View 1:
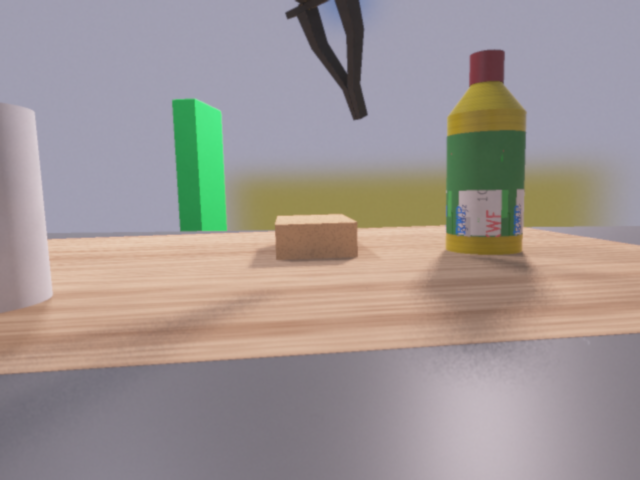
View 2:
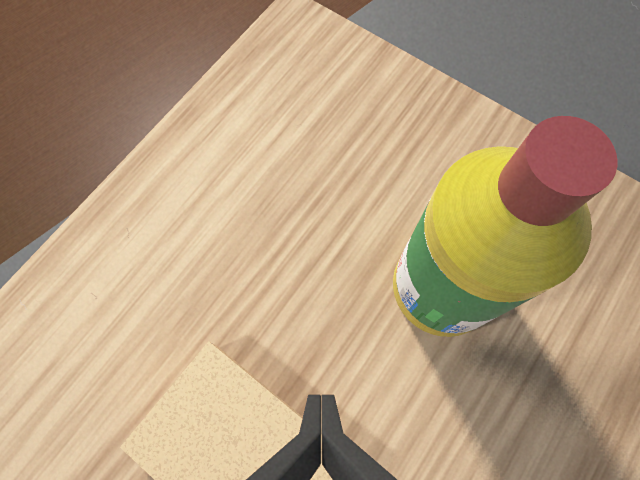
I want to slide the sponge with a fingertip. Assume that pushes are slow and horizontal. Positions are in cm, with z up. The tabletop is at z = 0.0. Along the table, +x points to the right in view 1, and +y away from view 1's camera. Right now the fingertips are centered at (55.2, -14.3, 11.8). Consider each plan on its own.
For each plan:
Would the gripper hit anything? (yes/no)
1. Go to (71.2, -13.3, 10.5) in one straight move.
yes
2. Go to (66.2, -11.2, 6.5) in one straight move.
yes
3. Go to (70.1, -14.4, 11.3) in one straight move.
yes
